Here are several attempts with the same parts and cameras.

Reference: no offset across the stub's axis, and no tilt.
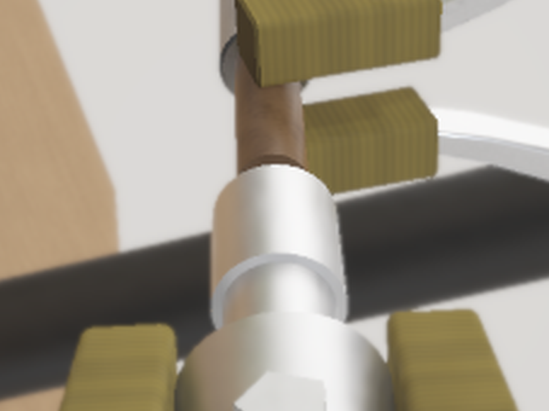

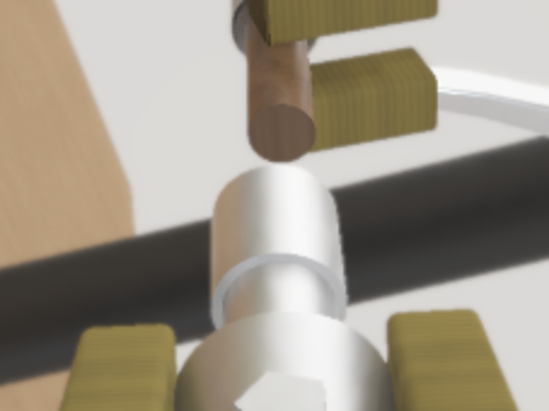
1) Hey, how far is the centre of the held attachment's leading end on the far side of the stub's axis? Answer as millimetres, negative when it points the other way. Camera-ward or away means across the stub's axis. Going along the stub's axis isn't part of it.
-1.7

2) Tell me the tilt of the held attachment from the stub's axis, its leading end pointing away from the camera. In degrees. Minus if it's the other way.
0

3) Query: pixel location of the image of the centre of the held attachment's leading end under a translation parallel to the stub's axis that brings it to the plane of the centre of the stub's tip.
[270, 124]

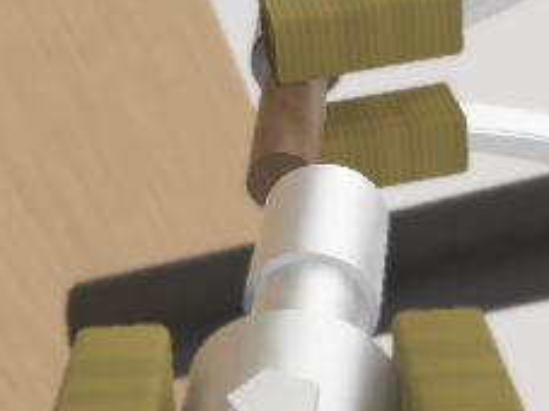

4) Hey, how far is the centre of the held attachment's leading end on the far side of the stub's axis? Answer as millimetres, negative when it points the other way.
-1.0

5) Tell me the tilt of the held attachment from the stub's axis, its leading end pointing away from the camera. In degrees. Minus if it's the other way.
0

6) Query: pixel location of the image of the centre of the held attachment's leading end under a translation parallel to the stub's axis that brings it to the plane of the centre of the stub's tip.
[328, 181]

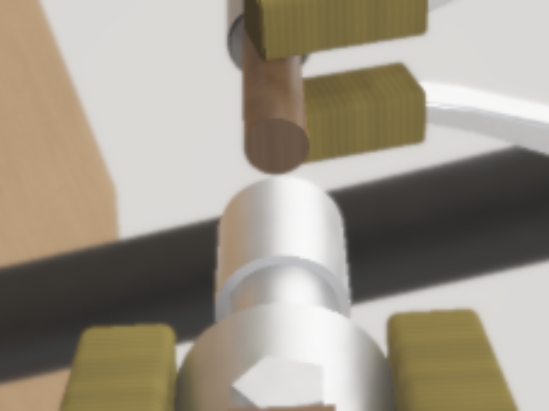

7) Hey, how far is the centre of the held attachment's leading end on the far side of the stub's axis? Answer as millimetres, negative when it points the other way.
-5.0

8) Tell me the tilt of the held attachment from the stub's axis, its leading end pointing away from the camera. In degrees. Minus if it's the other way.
4

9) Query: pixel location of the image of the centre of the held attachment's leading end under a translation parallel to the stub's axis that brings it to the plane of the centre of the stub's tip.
[274, 117]

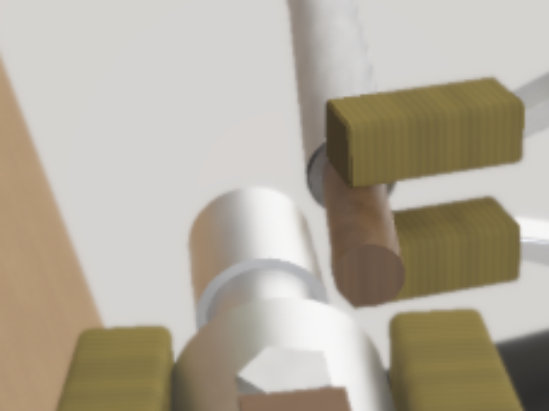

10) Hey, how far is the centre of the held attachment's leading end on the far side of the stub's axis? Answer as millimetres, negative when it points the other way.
-10.4

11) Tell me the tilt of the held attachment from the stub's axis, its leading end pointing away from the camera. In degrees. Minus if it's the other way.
-1

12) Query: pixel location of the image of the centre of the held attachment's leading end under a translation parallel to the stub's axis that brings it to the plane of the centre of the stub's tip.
[249, 218]

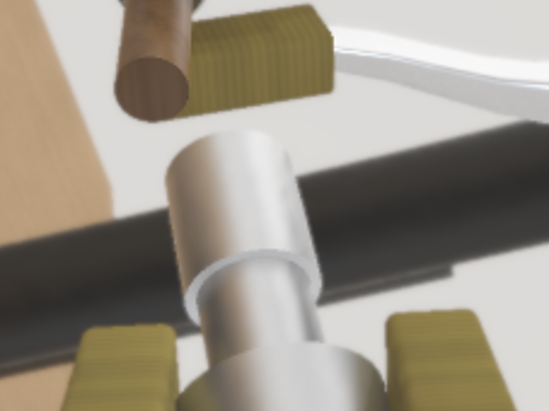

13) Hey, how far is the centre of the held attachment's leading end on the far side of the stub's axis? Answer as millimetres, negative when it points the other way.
3.8

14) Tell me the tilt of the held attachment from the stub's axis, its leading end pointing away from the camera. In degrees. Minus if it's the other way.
-14

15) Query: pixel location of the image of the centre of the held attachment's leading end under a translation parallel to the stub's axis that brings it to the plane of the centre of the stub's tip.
[227, 119]
